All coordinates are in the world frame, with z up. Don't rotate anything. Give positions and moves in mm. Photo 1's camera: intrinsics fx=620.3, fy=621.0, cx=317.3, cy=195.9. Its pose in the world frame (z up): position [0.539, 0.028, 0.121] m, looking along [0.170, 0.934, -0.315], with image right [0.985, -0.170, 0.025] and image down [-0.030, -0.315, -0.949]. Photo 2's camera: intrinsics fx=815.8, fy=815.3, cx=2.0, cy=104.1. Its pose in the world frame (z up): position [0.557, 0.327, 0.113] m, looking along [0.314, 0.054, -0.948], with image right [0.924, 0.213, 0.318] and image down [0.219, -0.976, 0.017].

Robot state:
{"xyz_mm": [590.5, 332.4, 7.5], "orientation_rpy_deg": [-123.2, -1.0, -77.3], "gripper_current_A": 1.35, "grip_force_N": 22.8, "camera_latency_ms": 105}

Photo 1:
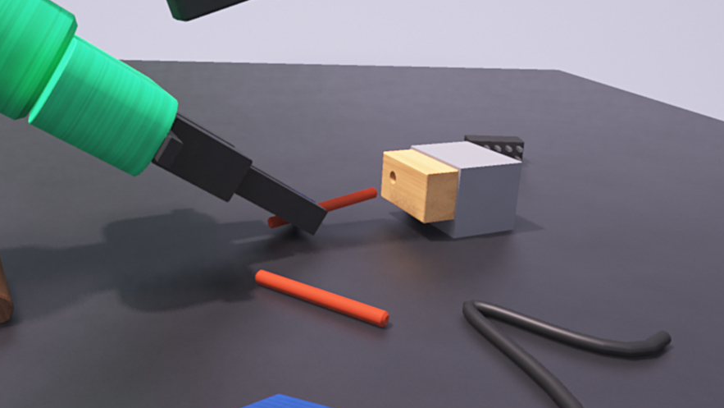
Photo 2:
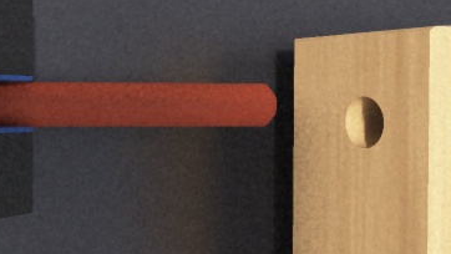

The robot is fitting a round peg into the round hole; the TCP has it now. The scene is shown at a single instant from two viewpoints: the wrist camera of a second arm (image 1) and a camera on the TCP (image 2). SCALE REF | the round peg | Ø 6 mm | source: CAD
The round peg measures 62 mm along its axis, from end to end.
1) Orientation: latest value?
[-123.2, -1.0, -77.3]
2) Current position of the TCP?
[590.5, 332.4, 7.5]
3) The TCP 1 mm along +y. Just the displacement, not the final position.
[0.0, 1.0, 0.0]
